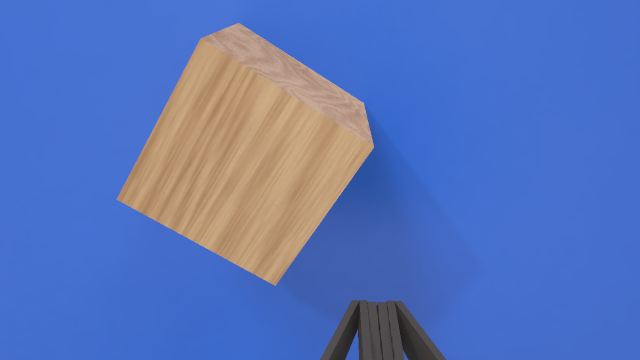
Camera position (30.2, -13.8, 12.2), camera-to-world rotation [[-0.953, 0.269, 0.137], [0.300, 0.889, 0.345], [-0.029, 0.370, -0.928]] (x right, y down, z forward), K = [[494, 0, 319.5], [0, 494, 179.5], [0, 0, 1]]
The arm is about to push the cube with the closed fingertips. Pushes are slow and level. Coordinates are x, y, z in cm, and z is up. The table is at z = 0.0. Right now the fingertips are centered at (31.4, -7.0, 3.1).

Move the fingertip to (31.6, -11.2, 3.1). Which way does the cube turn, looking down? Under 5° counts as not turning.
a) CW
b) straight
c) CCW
c

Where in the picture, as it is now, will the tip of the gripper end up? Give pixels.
(308, 143)

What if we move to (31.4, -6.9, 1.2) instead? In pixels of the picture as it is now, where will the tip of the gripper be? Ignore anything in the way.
(370, 270)
